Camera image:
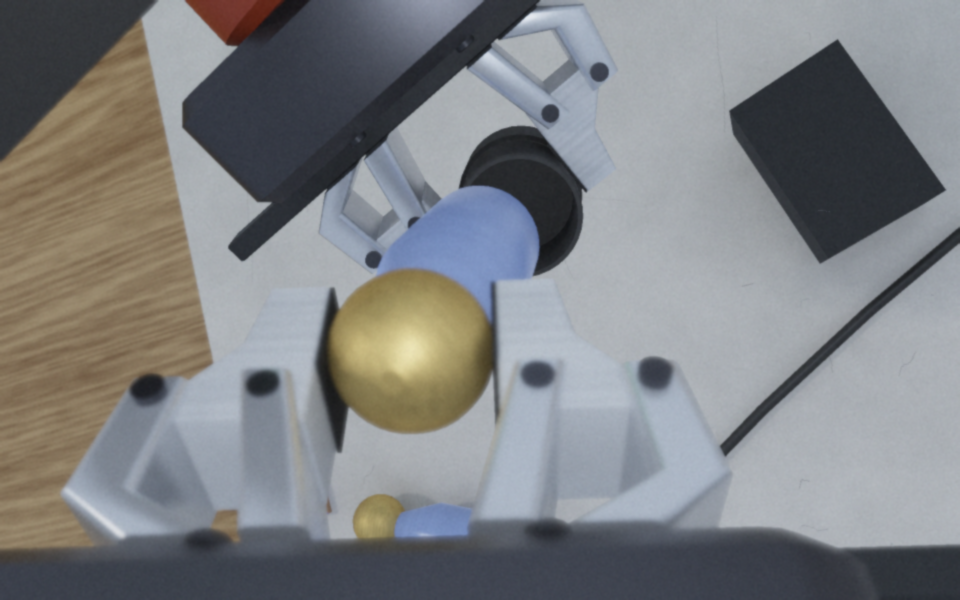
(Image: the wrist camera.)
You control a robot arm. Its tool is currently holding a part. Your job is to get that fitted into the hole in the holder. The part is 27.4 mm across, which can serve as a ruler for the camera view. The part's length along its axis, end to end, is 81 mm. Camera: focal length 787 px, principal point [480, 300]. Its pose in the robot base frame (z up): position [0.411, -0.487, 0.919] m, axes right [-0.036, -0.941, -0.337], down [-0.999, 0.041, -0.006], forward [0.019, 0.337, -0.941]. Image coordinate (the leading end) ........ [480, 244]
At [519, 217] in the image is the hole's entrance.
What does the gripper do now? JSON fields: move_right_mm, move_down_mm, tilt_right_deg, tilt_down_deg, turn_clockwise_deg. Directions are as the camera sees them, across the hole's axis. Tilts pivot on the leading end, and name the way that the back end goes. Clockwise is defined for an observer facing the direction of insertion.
{"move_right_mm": 8.9, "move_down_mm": -1.9, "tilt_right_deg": 5, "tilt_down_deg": 1, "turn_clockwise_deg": 0}
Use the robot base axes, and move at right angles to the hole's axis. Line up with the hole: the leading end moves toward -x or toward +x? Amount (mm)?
+x, 1 mm
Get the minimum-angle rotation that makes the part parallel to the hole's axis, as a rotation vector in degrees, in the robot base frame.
[5, -2, 1]
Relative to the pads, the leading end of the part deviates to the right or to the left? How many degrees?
Right, 7.9 degrees
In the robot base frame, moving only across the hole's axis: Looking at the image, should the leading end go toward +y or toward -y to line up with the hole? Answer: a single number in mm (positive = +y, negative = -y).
-9
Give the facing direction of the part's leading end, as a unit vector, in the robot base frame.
[0.31, 0.17, -0.94]
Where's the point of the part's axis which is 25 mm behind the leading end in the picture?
[462, 272]
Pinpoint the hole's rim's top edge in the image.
[520, 158]
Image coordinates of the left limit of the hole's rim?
[461, 216]
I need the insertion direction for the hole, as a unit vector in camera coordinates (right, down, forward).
[0.05, -0.32, 0.95]
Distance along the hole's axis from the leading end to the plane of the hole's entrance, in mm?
Unclear from nearly end-on: roughly 13 to 34 mm. A look from the side would settle it.
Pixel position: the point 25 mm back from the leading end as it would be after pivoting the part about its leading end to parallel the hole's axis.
[473, 276]
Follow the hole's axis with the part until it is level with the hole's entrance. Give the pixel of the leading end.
[484, 224]
